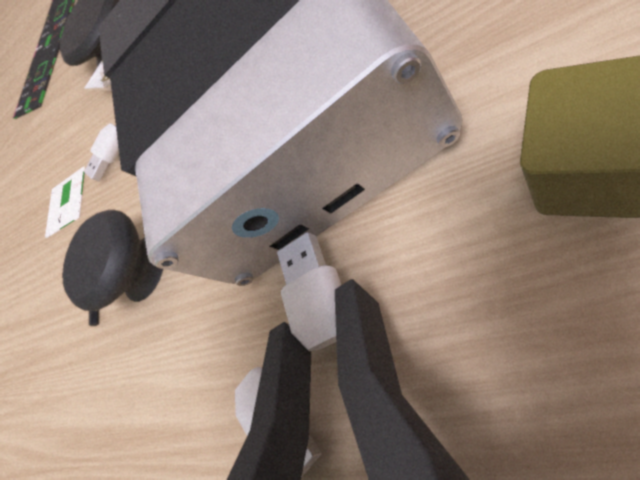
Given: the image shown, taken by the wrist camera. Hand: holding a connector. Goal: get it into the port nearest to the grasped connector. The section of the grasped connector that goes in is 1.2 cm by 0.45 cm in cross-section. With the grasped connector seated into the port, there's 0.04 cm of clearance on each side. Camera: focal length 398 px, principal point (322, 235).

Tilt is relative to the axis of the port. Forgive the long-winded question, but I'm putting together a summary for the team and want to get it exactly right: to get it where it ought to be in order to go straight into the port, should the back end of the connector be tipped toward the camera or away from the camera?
Toward

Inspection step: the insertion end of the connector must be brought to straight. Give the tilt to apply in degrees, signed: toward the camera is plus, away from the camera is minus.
-2°

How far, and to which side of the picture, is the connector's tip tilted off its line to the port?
3° to the right

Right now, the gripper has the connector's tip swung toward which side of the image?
Right

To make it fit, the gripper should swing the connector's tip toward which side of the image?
Left

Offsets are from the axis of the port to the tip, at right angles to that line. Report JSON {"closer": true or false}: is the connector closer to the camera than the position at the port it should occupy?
{"closer": true}

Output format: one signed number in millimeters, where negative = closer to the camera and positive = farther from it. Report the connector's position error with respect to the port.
-0.9

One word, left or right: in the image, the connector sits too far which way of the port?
right

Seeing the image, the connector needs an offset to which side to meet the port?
The left
